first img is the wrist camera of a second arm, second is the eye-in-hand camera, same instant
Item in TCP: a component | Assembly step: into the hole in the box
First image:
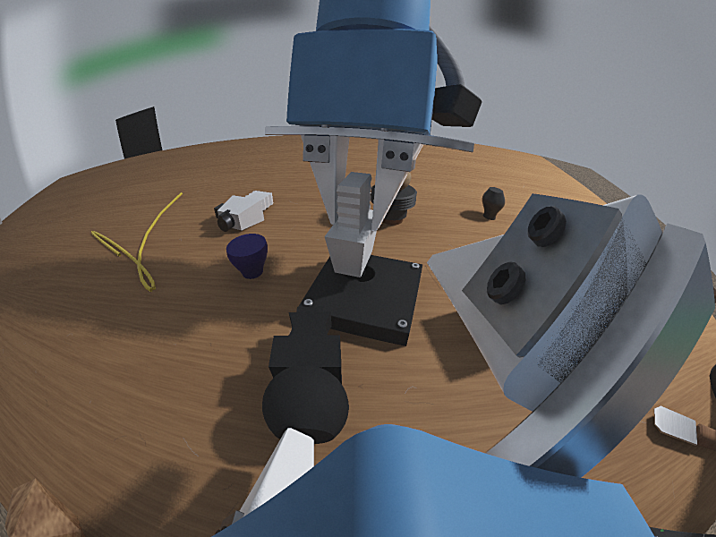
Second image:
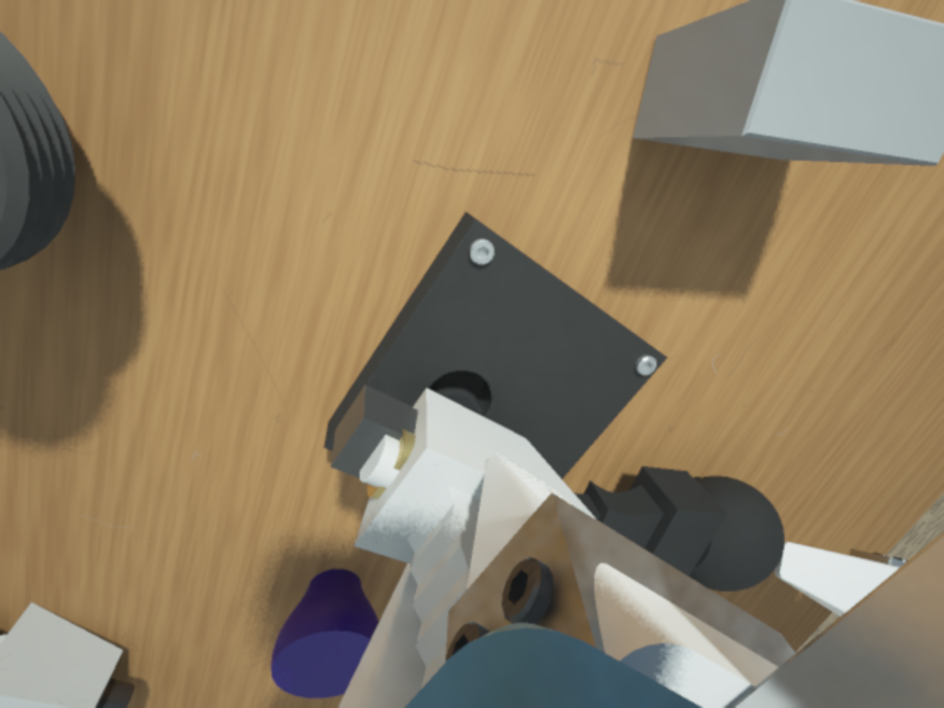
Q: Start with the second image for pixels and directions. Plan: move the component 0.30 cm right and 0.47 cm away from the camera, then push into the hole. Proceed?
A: Not yet. That move goes the wrong way. Move the component 0.30 cm right and 0.47 cm toward the camera. Then push it straight in.
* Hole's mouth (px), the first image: (361,272)
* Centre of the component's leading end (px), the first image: (354,272)
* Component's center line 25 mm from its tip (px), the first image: (354,244)
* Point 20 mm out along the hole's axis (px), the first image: (362,250)
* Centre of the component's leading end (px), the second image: (452,419)
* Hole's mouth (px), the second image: (458,402)
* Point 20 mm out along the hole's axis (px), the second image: (472,445)
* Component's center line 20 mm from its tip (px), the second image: (465,464)
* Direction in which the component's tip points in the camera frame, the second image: [-0.19, -0.42, 0.89]
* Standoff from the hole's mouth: 0.01 cm
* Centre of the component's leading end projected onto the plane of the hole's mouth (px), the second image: (452,419)
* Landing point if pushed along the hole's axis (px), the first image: (354,272)
